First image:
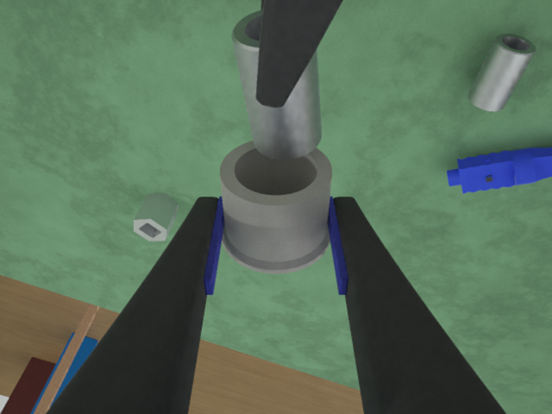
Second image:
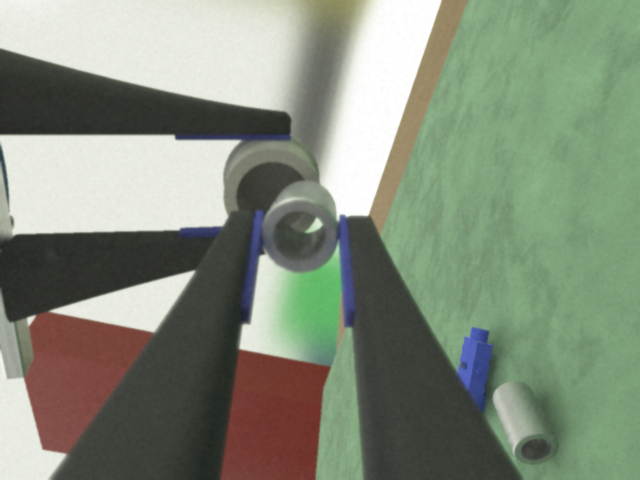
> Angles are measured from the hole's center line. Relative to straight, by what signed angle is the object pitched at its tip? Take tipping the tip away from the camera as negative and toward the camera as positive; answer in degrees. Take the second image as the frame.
-8°
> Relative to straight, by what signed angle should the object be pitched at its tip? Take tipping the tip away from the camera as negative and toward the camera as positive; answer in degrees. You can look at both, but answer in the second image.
+8°
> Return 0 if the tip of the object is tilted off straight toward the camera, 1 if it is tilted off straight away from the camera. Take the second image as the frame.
1
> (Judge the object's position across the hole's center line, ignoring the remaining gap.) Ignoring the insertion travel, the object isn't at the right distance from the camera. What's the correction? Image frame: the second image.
Bring it closer to the camera.
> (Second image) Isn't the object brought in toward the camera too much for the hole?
No
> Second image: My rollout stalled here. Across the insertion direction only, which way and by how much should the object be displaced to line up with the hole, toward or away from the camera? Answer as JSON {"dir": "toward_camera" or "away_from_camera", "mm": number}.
{"dir": "toward_camera", "mm": 5}
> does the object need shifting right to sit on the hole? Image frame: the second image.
no
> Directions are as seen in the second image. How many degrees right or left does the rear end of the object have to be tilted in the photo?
6° right.
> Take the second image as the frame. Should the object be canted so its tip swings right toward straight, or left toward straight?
Left
